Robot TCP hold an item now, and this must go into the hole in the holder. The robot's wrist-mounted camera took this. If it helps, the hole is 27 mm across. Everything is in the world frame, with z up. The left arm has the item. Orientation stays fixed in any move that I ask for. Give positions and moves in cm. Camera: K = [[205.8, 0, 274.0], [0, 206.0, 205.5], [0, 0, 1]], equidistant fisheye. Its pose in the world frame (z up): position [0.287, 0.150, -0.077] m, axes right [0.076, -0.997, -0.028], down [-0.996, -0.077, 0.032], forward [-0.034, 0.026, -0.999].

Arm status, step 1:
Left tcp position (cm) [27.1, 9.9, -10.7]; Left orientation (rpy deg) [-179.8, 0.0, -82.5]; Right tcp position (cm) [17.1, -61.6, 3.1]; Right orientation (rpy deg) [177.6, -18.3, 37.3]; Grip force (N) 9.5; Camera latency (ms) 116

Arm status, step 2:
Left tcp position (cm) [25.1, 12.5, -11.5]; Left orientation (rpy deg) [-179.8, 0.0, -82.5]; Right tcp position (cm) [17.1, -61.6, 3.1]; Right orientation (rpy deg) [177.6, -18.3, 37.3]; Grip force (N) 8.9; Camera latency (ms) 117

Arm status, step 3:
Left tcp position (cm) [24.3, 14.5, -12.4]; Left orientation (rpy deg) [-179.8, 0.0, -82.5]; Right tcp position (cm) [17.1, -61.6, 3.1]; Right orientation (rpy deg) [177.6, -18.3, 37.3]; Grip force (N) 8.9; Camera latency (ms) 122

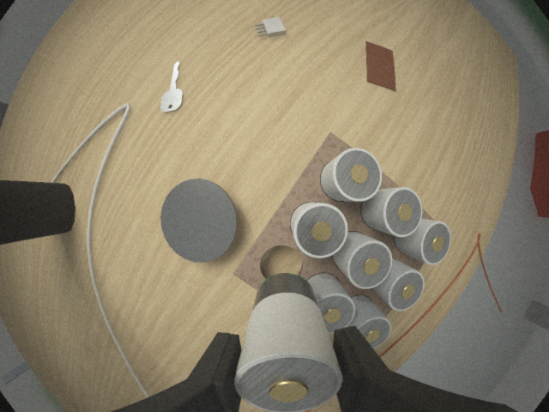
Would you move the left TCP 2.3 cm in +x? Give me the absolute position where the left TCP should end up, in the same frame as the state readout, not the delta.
[26.6, 14.5, -12.4]
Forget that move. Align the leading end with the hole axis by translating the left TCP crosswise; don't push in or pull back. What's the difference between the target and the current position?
[0.2, 0.2, 0.0]
